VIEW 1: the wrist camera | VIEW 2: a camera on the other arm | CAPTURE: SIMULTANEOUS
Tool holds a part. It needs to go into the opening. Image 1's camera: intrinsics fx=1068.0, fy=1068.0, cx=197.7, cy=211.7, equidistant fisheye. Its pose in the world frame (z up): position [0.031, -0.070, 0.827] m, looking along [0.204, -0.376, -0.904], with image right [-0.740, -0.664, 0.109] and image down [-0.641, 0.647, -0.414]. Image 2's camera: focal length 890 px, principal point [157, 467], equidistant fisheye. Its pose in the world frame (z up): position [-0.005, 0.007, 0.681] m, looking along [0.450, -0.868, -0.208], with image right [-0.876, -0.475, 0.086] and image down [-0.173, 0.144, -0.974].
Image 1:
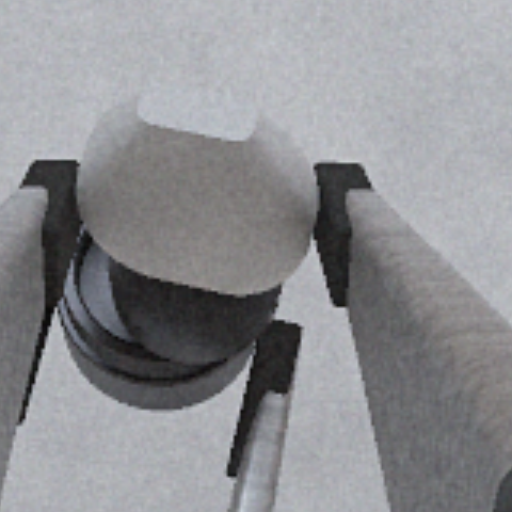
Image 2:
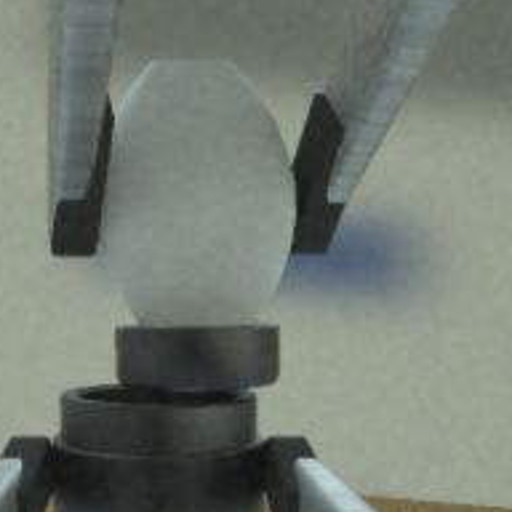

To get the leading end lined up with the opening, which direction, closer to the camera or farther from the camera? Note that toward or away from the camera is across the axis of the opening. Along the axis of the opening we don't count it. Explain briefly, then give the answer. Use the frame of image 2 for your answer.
Image 2: leading end at [198, 382], opening at [158, 392]
Image 1: leading end at [196, 286], opening at [160, 266]
Let g be the gap along the axis, d the offset away from image 2's camera, and s the offset to the right in image 2
s ≈ 6.8 mm
In image 2 it looks 1.8 mm out along the axis: 0.99 g + 0.12 d = 1.8
In image 1 it looks -3.2 mm out along the axis: 0.39 g + 0.88 d - 0.26 s = -3.2
Solving: g = 2.1 mm, d = -2.6 mm
Answer: Farther
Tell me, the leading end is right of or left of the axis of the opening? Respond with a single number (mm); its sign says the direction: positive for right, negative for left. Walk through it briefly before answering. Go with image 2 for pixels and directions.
Leading end at [198, 382], opening at [158, 392]
Gap along the axis ≈ 2.1 mm
Pushed straight in, it lands at [198, 394]
Its miss has a component of 40.1 px right
Scale that way ≈ 5.89 px/mm
Offset = 40.1 / 5.89 = 6.8 mm
Answer: 6.8
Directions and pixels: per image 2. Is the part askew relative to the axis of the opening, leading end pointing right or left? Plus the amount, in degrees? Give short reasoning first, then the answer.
Leading end at [198, 382]
50 mm back along its center line: [191, 87]
If it were straight, that would be at [198, 87]
The difference has a component of 7.1 px left
At about 6.01 px/mm, that's 7.1 / 6.01 = 1.2 mm
Its rear end leans asin(1.2 / 50) = 1° that way, so its leading end points right
Answer: 1 degree right
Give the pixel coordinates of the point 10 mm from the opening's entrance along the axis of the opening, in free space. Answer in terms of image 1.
[160, 242]
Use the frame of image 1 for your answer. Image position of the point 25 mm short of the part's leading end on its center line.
[196, 218]
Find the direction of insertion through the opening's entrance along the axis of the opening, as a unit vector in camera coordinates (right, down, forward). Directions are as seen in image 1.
[-0.03, 0.44, 0.90]
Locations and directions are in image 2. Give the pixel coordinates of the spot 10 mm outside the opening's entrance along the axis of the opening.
[158, 334]
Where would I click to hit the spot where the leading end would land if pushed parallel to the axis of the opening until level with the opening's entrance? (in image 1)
[195, 290]
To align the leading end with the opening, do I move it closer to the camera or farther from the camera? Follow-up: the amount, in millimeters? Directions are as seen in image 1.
4.2 mm farther
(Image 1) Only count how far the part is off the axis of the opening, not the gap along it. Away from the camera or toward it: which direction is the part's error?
Toward the camera.
